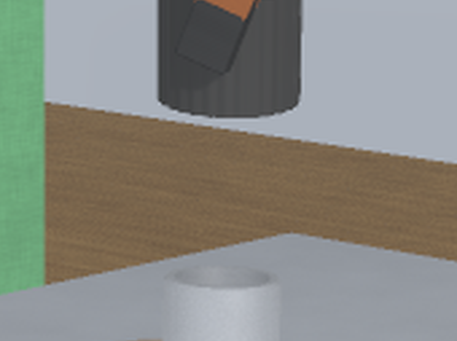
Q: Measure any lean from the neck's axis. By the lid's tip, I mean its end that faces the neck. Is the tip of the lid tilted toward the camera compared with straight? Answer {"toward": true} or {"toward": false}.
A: {"toward": false}
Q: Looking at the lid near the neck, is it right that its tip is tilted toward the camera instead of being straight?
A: No
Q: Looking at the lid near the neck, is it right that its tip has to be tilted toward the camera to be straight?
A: Yes
